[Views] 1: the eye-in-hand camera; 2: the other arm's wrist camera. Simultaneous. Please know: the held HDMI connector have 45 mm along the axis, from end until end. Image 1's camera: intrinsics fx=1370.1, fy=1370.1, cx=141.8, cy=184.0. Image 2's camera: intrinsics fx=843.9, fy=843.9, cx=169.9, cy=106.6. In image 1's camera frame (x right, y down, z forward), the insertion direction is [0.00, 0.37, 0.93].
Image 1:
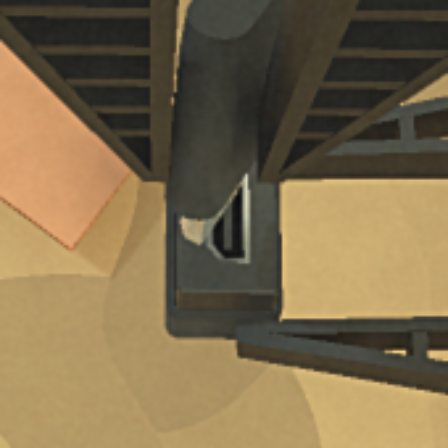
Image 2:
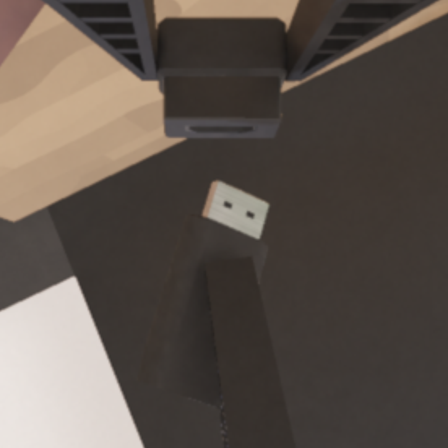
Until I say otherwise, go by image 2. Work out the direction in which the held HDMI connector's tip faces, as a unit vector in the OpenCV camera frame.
[0.30, -0.90, 0.31]
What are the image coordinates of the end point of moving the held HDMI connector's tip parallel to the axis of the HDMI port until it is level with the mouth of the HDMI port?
(238, 133)
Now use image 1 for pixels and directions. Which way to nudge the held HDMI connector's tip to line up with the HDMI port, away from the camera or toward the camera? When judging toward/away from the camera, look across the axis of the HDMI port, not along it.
away
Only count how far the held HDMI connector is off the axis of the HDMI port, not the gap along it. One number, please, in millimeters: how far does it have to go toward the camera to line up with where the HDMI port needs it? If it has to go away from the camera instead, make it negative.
-4.6 mm
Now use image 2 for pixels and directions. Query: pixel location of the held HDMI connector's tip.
(239, 192)
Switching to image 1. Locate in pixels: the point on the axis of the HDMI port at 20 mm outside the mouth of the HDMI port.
(235, 168)
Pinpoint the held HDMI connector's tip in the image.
(209, 208)
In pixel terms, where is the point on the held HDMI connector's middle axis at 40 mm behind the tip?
(237, 18)
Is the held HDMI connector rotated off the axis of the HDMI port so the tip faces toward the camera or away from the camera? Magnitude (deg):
toward, 17 degrees
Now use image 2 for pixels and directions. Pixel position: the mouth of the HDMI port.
(221, 129)
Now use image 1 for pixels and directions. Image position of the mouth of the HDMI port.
(227, 215)
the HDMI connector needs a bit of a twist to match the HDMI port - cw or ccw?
ccw
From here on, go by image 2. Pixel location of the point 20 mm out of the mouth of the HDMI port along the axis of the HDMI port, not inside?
(221, 217)
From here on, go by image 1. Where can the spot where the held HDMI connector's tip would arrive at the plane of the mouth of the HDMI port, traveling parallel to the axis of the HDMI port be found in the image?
(205, 238)
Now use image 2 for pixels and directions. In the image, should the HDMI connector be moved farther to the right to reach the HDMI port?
No
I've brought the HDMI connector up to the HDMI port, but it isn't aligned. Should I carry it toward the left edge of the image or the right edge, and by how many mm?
The left edge, 3.9 mm
